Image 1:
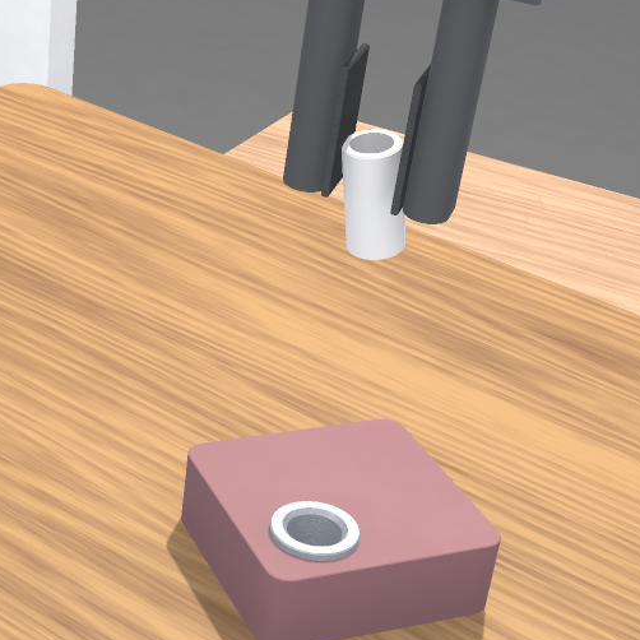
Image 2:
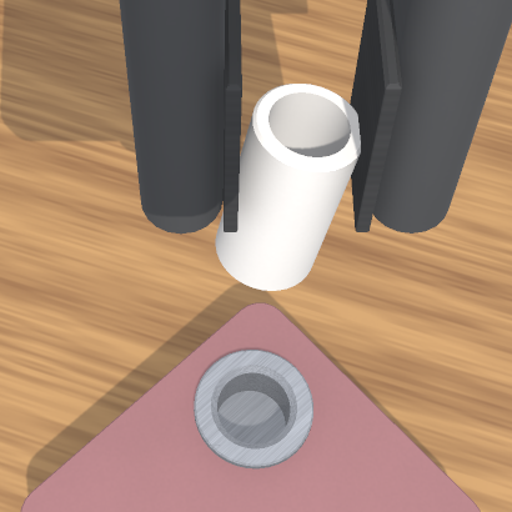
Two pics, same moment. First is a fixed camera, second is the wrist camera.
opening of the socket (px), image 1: (315,526)
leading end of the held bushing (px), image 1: (375,244)
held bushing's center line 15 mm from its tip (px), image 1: (373,191)
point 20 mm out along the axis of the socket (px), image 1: (324,466)
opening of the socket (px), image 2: (254,405)
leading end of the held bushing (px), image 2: (265,247)
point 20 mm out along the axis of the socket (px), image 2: (259,374)
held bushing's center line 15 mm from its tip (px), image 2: (287,186)
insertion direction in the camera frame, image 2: [0.00, 0.49, 0.87]
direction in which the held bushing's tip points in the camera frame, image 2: [-0.14, 0.62, 0.77]
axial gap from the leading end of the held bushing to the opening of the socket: 85.9 mm
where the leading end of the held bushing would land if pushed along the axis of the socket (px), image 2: (238,420)
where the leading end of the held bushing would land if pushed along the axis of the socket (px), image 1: (330,524)
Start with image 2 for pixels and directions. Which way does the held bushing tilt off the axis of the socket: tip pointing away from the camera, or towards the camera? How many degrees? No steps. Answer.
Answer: 10.6 degrees towards
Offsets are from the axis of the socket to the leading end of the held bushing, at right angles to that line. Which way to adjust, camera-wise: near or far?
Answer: Far.
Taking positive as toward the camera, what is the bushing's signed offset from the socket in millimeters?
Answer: +3.7 mm
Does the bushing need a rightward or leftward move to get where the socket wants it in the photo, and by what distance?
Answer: Rightward, 2.8 mm
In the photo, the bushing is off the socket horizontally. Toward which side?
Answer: The left side
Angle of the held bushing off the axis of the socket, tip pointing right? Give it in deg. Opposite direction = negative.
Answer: -6.3
